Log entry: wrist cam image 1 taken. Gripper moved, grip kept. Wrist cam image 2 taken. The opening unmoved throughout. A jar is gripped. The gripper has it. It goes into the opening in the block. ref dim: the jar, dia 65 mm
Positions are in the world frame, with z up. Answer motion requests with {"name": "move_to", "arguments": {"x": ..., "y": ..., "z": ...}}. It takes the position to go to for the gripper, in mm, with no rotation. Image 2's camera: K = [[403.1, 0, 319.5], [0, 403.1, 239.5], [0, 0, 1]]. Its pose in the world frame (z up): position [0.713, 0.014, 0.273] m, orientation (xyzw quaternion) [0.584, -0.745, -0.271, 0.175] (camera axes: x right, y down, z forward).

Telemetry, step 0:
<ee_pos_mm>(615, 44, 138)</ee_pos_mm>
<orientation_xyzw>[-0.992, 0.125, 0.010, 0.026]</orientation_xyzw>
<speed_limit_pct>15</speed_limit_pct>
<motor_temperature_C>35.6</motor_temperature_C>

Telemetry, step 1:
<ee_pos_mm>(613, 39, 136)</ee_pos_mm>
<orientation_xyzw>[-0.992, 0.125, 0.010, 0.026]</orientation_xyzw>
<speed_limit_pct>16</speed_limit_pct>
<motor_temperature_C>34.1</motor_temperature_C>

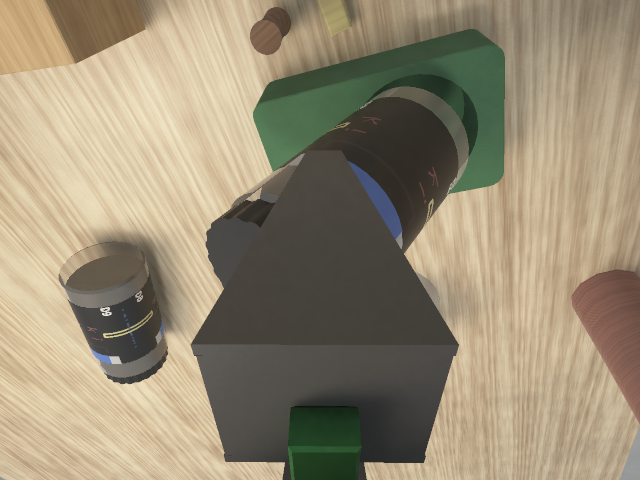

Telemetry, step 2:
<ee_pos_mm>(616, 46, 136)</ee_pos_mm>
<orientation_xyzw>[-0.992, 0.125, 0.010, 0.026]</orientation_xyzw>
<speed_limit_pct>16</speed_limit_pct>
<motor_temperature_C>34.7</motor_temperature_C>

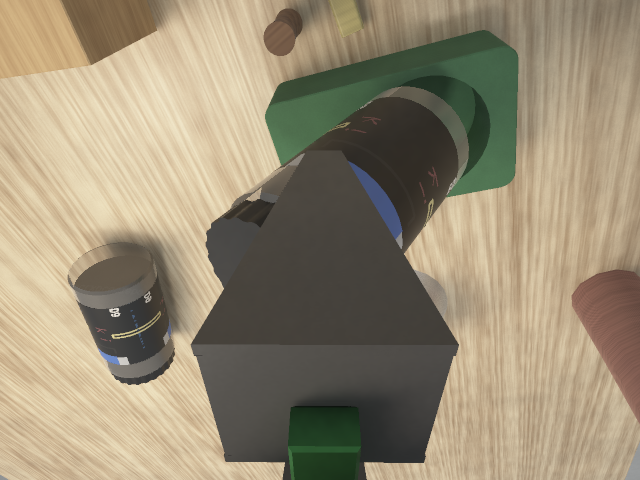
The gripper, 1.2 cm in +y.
{"name": "move_to", "arguments": {"x": 616, "y": 58, "z": 136}}
